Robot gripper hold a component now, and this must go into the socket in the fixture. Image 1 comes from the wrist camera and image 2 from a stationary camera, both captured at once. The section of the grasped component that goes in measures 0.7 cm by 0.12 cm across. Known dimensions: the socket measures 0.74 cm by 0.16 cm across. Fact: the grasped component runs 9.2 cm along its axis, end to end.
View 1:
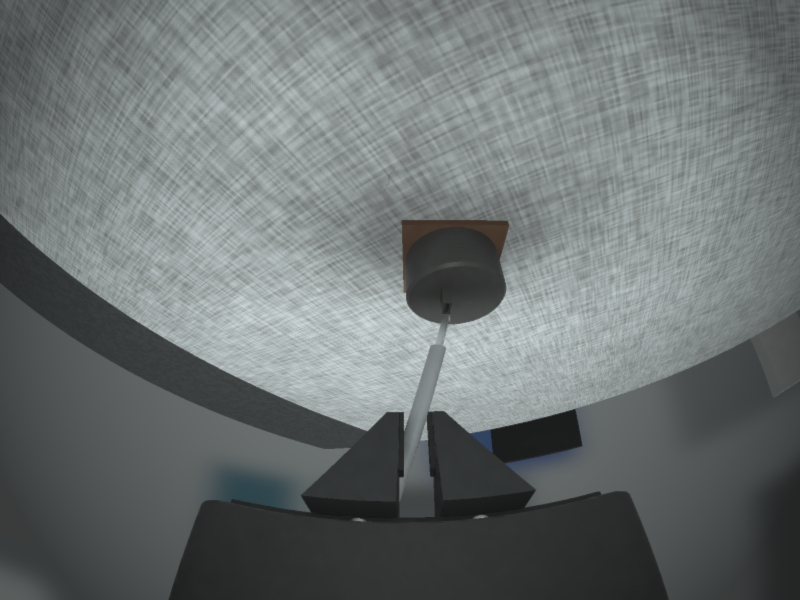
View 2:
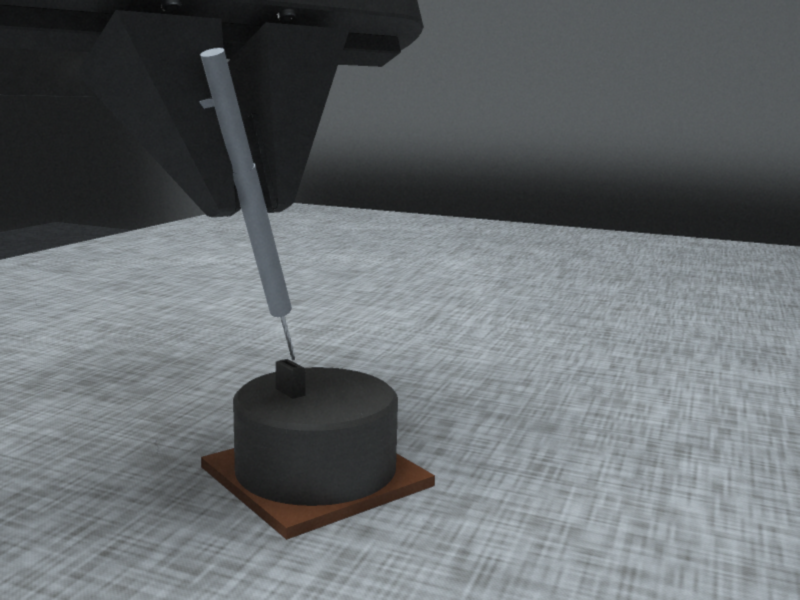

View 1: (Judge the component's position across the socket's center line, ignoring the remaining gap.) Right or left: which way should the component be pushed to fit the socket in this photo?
It should be pushed to the right.

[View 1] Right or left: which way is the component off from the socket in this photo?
It's off to the left.

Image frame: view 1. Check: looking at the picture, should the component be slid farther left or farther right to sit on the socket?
Farther right

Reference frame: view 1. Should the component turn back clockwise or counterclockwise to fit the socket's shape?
counterclockwise

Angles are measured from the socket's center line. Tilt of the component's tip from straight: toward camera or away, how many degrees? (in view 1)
Toward, 2.2°

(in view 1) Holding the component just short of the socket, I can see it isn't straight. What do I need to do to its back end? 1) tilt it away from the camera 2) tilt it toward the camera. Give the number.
2

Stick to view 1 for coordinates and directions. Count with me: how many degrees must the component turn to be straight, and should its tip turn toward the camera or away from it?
2.2 degrees, away from the camera.

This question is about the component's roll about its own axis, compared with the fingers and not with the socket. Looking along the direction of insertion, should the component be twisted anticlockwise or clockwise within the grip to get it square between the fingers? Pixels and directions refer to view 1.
anticlockwise

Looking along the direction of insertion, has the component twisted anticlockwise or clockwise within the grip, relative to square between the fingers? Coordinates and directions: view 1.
clockwise

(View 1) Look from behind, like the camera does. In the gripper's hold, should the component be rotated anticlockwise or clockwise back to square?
It should be rotated anticlockwise by 27.2 degrees.

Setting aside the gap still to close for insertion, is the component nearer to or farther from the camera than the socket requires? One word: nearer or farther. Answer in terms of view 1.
farther

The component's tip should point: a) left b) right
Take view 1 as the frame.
a

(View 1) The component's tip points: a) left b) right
b
